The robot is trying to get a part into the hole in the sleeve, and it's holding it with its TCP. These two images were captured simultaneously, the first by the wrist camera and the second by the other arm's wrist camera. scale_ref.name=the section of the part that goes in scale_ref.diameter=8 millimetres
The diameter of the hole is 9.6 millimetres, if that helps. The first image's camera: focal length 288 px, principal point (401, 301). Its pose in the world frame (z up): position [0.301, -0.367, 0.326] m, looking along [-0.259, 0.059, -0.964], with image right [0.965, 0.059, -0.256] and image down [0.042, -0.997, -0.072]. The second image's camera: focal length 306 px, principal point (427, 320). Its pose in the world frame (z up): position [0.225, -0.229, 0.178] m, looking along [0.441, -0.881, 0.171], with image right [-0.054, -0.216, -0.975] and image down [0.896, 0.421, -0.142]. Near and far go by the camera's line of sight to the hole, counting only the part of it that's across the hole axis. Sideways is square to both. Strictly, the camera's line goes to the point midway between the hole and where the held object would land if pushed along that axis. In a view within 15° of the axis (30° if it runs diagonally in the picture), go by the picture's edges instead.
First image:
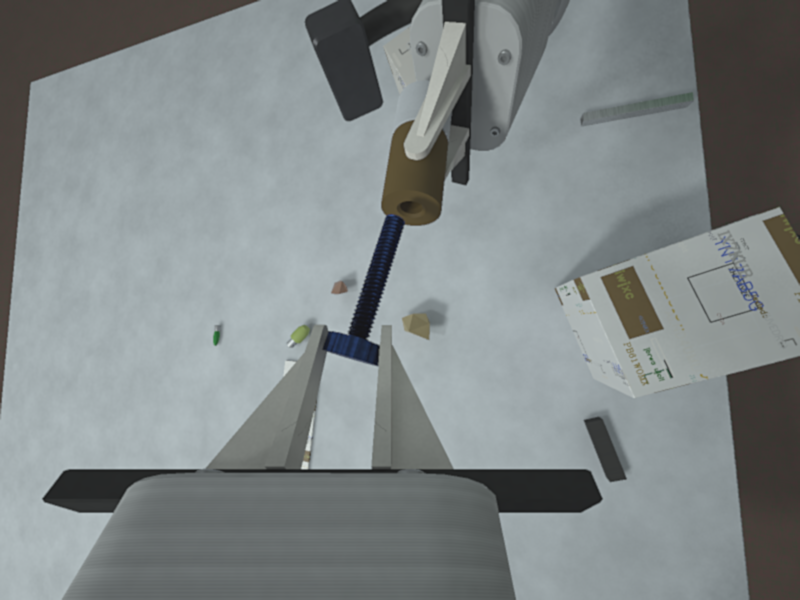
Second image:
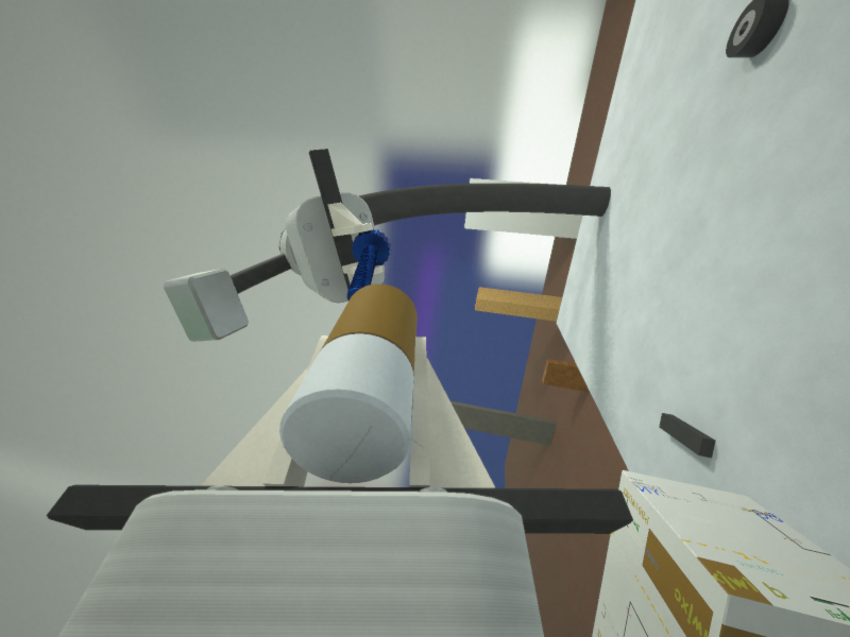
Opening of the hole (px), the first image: (411, 209)
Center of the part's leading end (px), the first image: (395, 220)
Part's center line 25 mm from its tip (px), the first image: (375, 281)
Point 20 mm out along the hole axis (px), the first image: (405, 253)
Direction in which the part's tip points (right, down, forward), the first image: [0.27, -0.93, 0.26]
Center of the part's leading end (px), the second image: (356, 297)
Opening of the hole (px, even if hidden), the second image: (381, 317)
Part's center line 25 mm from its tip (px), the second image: (365, 269)
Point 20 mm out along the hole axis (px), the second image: (388, 296)
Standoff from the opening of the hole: 11.6 mm
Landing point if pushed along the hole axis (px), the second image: (350, 310)
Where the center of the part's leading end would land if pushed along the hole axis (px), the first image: (399, 193)
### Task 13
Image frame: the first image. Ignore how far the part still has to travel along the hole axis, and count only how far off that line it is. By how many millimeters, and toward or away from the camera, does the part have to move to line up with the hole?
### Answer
9.8 mm away from the camera.
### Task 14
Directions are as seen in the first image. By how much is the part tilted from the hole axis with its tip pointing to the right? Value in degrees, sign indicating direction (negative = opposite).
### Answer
8
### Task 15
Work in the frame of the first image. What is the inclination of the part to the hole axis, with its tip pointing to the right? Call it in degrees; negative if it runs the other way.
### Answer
8
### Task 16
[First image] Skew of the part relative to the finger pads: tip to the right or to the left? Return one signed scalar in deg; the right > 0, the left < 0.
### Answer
16
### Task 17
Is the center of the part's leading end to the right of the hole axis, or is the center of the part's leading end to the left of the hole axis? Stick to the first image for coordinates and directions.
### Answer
Left
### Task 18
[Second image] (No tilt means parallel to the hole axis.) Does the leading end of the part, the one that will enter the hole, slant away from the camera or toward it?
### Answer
away
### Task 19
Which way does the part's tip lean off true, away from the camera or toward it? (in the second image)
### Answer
Away
